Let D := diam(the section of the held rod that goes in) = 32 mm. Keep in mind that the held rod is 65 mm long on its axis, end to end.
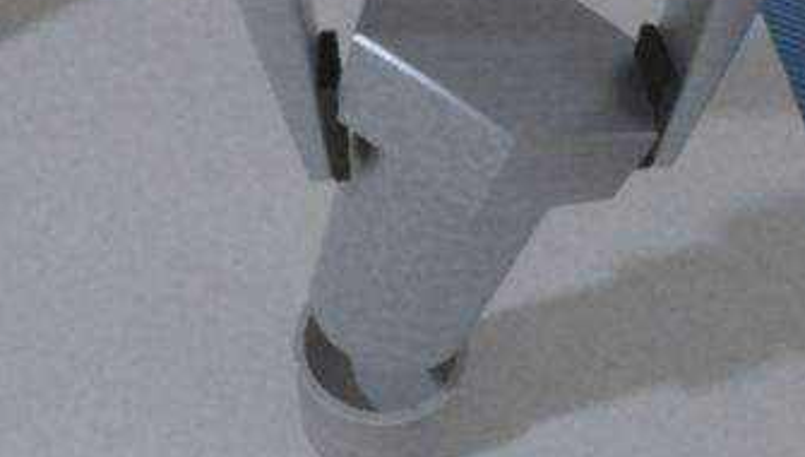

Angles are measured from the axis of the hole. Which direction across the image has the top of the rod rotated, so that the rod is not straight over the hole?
Right
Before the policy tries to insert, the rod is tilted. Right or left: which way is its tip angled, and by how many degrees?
Left, 10 degrees
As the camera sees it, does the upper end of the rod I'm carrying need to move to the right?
No
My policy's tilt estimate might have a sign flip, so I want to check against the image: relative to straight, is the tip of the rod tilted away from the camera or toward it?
The tip is tilted toward the camera.
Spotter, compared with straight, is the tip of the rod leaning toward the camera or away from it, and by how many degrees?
Toward the camera, 4°
